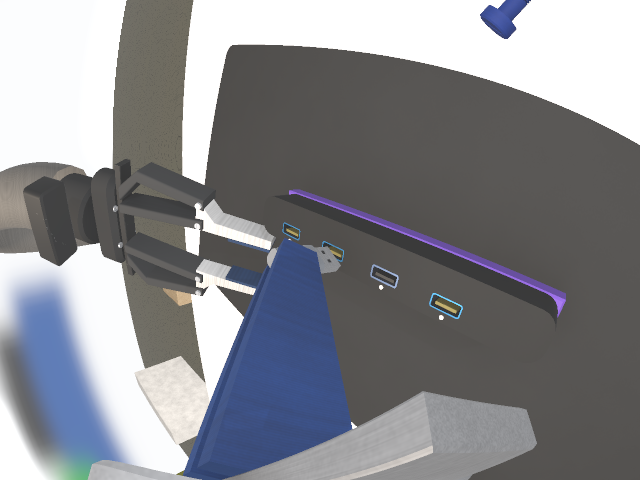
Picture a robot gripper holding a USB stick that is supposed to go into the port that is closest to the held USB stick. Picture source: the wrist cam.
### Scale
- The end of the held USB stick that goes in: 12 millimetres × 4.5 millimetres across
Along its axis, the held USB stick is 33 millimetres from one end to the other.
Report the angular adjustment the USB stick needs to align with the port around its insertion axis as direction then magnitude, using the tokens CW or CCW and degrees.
CCW 26

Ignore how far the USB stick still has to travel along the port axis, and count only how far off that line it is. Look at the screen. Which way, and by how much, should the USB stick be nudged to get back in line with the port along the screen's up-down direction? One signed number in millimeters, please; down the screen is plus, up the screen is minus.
-3.4 mm

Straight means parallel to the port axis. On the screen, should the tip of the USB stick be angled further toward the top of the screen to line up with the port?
Yes

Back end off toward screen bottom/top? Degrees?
Toward screen top, 7°

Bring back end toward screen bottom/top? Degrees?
Toward screen bottom, 7°
